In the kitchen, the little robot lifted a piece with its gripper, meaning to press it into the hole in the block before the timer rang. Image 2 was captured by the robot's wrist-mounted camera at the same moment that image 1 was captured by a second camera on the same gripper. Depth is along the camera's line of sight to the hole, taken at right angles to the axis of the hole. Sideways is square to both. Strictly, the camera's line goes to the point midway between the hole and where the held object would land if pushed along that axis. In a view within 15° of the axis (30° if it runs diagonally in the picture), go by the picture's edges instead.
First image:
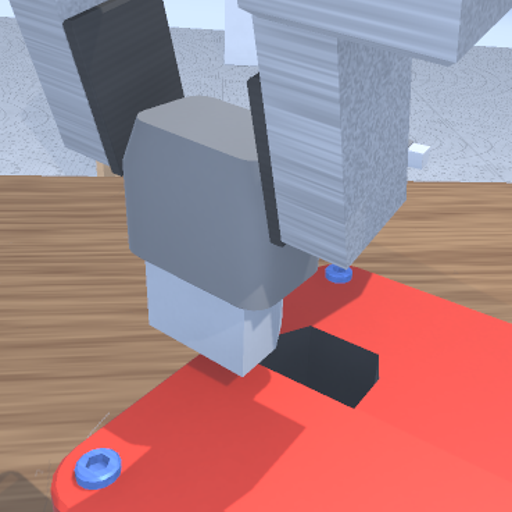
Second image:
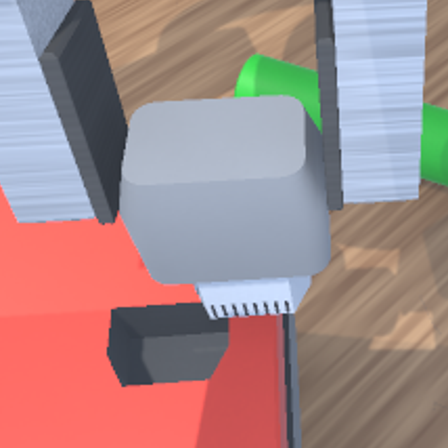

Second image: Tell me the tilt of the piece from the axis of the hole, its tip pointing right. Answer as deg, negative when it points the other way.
1.4
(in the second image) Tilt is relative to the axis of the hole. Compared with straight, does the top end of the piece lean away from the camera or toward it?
away
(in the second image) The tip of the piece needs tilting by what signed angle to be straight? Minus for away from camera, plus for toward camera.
-3.6°
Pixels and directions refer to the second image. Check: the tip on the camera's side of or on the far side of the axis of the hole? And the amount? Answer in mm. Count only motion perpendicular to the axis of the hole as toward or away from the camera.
2.7 mm to the far side
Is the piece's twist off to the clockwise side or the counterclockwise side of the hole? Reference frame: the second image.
clockwise
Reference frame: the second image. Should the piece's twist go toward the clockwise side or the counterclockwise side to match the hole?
counterclockwise
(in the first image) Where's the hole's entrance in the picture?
[322, 360]
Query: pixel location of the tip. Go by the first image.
[223, 329]
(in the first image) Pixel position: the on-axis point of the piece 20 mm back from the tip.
[224, 205]
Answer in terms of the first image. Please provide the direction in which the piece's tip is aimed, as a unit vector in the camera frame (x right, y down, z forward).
[-0.10, 0.87, 0.48]
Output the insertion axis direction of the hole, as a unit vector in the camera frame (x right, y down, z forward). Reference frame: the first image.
[-0.09, 0.90, 0.42]
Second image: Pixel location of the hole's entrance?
[168, 342]
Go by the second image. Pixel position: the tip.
[253, 280]
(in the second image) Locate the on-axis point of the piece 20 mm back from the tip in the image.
[231, 198]
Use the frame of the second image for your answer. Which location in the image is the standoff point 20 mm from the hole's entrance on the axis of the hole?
[135, 277]
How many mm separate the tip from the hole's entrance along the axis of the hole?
4.0 mm
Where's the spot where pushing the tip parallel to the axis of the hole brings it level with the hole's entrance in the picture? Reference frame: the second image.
[256, 292]
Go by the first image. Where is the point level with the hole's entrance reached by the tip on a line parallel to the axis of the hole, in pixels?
[223, 352]
